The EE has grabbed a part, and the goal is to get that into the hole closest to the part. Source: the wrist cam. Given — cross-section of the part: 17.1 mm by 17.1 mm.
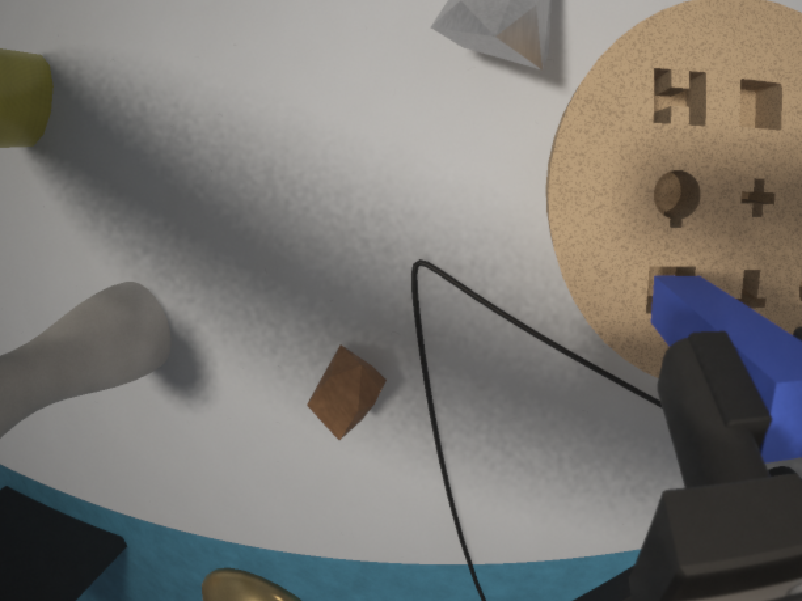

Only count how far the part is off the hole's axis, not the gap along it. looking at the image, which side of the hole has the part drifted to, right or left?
left
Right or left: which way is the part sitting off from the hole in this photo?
left
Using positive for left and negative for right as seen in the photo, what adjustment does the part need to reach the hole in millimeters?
-1.8 mm
